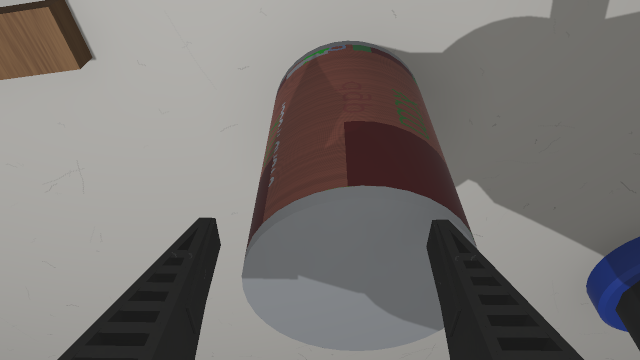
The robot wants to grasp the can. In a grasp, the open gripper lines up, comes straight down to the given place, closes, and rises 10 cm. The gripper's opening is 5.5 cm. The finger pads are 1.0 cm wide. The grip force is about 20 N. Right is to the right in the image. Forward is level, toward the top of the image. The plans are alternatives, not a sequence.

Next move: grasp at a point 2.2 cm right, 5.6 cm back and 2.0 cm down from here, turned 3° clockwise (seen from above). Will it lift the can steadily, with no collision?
No

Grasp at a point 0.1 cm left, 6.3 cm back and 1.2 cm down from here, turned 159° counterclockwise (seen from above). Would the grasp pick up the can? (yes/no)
no
